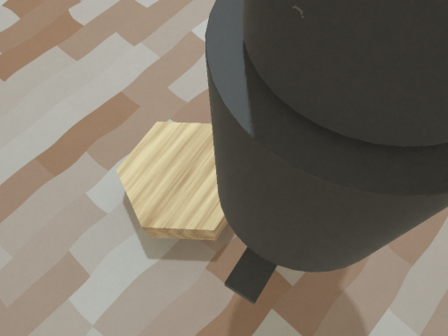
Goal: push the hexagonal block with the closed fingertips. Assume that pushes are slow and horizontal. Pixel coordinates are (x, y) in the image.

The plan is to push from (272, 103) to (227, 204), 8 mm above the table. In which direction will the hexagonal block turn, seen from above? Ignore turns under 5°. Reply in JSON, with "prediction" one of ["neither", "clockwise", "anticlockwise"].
{"prediction": "clockwise"}
